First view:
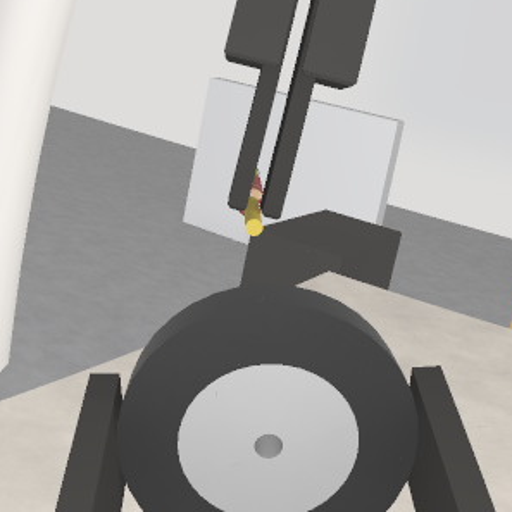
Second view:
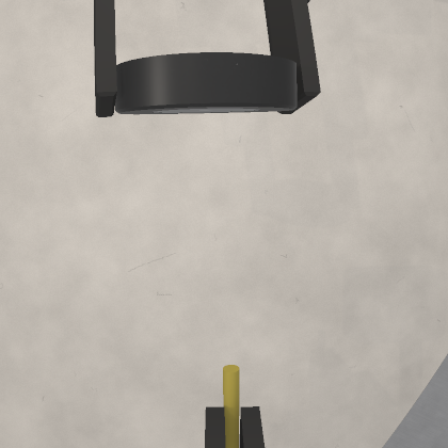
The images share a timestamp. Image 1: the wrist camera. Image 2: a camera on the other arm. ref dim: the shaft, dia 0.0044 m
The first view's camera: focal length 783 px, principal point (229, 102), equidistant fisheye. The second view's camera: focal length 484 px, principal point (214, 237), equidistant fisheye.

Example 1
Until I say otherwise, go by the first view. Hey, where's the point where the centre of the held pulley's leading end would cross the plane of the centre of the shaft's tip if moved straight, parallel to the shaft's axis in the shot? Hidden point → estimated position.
(255, 306)
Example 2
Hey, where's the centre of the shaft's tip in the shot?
(254, 227)
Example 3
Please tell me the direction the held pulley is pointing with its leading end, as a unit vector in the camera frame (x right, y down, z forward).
[0.00, -0.05, 1.00]
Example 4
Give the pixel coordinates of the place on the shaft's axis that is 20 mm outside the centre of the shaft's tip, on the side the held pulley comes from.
(256, 244)
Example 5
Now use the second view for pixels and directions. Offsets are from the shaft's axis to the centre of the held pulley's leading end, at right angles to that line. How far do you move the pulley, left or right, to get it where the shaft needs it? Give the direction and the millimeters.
5.7 mm right
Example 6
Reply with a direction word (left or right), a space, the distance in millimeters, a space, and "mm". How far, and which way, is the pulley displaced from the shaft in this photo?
left 5.7 mm
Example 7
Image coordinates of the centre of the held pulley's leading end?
(206, 110)
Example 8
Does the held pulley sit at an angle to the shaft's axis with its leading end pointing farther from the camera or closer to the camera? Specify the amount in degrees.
closer, 0.4 degrees
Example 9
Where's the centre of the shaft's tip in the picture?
(231, 368)
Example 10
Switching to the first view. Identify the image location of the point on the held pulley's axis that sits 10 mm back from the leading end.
(267, 439)
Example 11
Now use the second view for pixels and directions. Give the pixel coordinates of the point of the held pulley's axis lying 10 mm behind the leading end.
(205, 75)
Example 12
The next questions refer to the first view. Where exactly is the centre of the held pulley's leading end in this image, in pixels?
(265, 414)
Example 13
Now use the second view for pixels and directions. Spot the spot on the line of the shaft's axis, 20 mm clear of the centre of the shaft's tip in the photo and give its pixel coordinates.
(230, 299)
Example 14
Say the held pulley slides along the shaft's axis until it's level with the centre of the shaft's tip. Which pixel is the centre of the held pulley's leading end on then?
(210, 336)
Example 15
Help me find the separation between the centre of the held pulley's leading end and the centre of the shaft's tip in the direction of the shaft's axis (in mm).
67.2 mm
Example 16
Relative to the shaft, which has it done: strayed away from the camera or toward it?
away
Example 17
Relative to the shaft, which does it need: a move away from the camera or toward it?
toward
